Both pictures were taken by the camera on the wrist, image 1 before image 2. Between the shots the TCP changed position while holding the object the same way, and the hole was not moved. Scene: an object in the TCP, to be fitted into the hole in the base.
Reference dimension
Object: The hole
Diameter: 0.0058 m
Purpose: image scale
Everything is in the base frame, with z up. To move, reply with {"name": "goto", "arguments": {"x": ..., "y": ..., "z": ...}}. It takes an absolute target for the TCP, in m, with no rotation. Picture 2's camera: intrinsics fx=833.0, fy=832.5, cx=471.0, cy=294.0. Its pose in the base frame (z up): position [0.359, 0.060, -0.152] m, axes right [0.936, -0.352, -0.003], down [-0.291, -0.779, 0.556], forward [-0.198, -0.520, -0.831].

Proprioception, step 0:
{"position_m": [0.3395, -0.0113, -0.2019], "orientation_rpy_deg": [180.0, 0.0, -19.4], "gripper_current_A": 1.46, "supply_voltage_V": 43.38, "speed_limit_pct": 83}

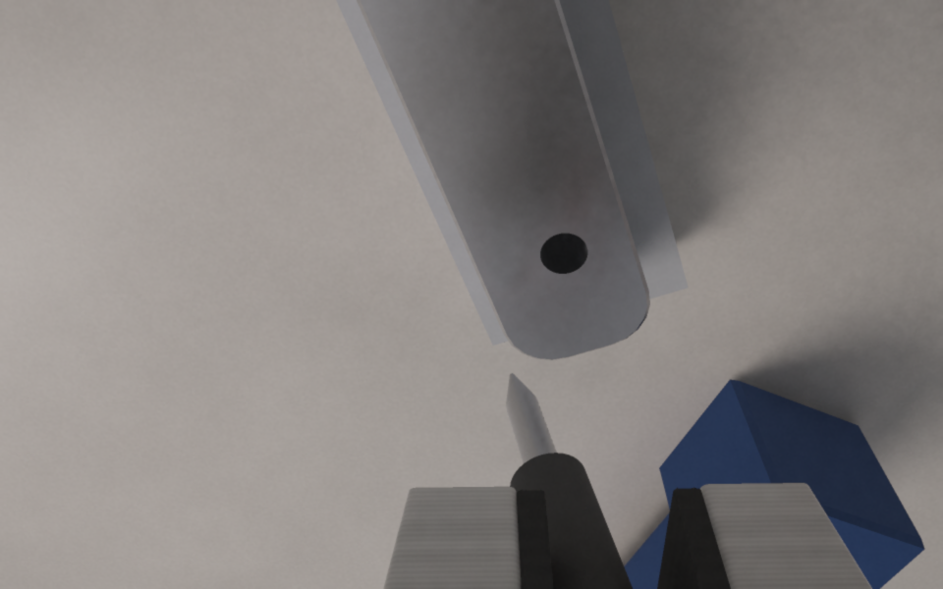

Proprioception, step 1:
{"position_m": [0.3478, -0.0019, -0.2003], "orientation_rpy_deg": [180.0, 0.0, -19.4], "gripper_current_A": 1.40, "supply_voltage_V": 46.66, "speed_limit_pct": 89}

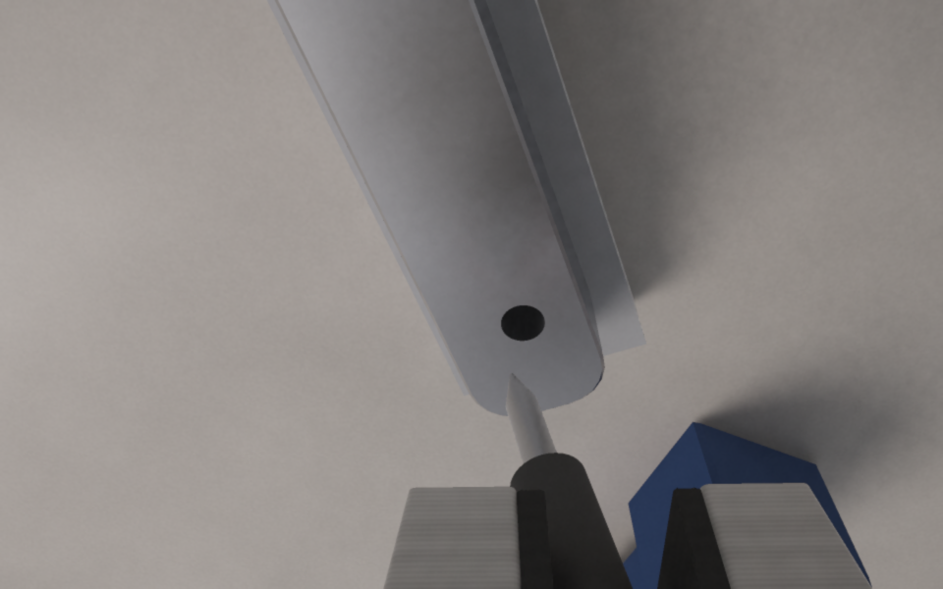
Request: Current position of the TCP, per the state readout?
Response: [0.3478, -0.0019, -0.2003]
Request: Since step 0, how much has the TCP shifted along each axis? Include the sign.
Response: [0.0083, 0.0094, 0.0016]
